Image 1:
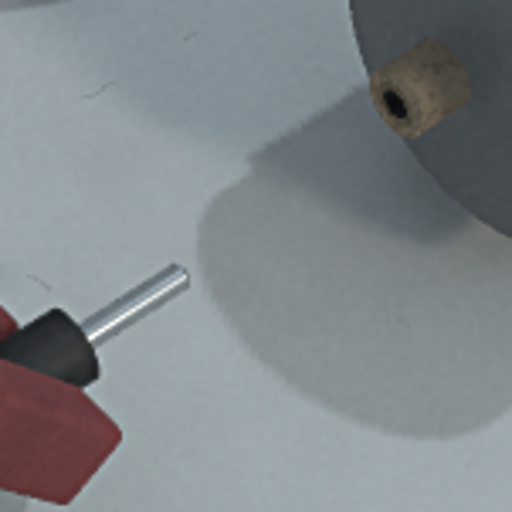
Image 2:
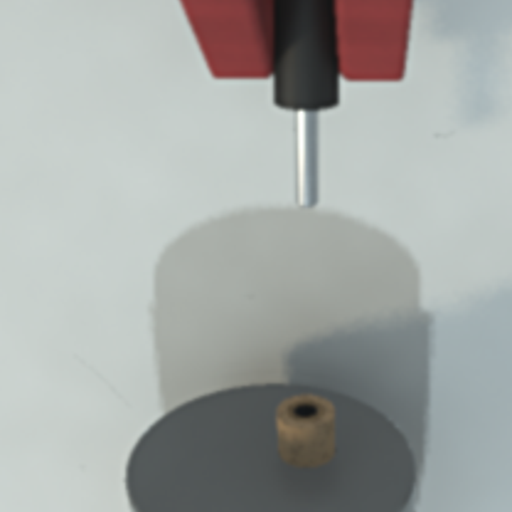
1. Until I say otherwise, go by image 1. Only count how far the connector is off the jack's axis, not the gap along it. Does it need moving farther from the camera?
No.

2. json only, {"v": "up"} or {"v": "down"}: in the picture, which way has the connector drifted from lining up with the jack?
{"v": "down"}

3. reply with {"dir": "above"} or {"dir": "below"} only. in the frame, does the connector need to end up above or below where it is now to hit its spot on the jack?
{"dir": "above"}
